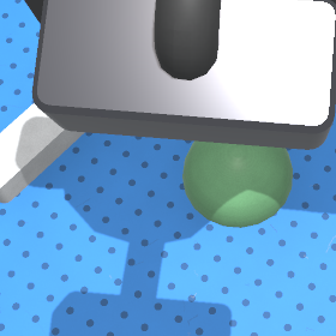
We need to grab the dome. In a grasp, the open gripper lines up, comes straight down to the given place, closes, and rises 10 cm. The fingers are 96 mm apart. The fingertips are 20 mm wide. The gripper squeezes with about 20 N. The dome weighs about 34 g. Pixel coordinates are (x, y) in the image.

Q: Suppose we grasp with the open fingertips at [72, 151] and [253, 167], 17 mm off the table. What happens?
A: A finger hits the dome on the way in.
